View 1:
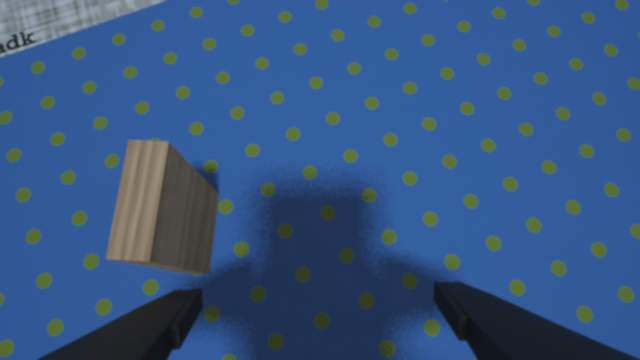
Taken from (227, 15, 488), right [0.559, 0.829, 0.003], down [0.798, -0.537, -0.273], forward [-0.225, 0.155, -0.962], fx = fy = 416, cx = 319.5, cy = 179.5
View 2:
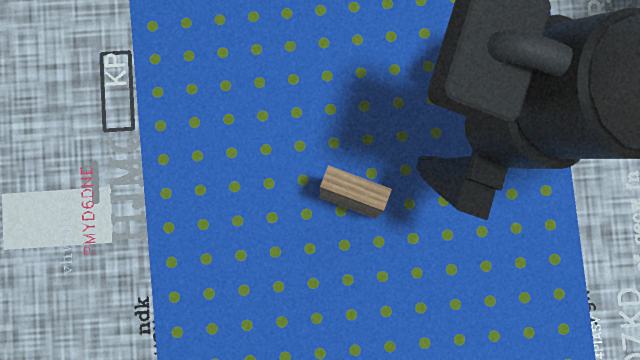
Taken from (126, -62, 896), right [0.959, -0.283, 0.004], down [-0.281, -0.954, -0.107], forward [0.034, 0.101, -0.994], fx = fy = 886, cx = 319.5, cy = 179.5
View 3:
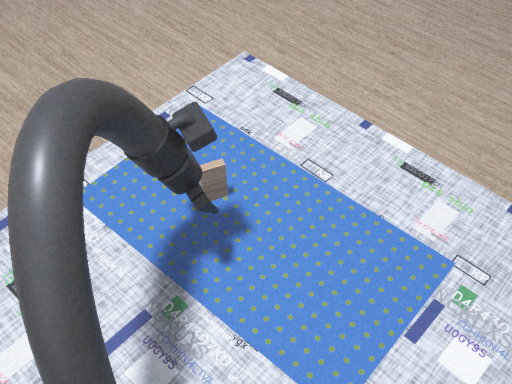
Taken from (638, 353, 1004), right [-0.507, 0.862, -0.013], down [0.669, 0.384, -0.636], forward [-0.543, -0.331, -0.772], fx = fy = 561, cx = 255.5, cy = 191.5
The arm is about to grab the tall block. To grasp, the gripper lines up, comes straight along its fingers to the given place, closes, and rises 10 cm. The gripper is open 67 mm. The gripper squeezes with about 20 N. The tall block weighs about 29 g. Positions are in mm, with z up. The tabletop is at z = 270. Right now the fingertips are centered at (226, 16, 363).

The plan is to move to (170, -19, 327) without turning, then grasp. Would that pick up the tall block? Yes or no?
Yes

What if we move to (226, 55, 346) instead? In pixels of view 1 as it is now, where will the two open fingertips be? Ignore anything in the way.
(315, 231) and (510, 225)

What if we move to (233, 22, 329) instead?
(250, 305) and (433, 299)

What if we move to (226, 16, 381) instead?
(183, 297) and (452, 289)

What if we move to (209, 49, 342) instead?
(277, 204) and (462, 199)

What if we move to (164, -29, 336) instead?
(31, 223) and (214, 218)

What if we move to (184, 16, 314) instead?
(184, 213) and (342, 208)
